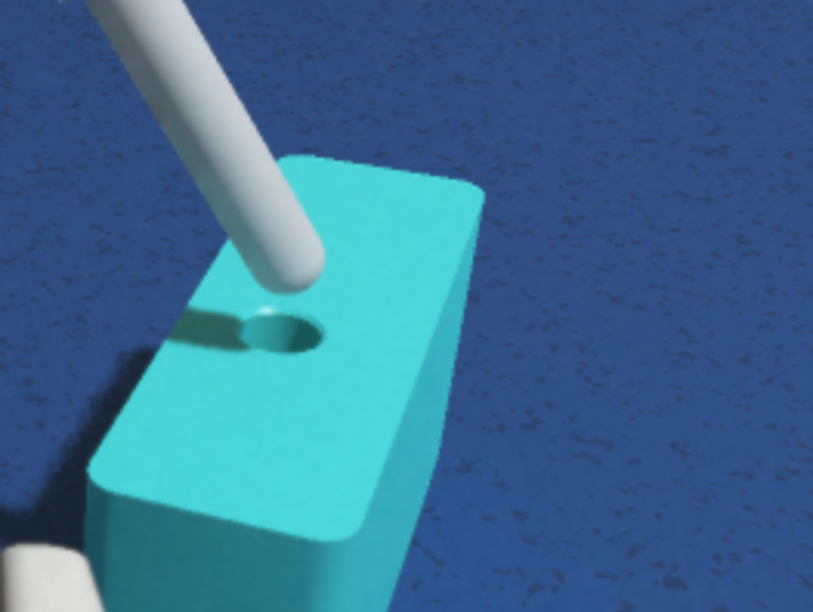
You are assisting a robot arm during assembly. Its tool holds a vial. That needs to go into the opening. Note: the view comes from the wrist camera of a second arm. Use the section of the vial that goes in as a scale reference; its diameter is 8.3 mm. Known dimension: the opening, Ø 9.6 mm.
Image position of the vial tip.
[302, 285]

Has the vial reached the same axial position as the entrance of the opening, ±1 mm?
no

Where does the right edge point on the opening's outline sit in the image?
[321, 334]

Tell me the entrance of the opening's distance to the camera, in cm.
20.9 cm

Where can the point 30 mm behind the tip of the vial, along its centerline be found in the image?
[176, 73]

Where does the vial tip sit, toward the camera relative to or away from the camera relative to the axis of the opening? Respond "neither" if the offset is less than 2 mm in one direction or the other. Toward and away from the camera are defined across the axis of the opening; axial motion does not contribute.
toward

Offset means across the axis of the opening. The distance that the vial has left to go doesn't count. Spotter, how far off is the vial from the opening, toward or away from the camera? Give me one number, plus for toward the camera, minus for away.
+4.7 mm

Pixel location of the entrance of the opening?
[280, 330]

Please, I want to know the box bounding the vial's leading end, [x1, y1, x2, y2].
[286, 274, 318, 297]

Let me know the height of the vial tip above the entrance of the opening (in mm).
8.7 mm

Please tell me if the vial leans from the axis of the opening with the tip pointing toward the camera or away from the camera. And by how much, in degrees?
away, 9°

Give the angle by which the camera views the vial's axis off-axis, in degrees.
58°

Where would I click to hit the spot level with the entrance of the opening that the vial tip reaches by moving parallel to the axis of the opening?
[294, 352]
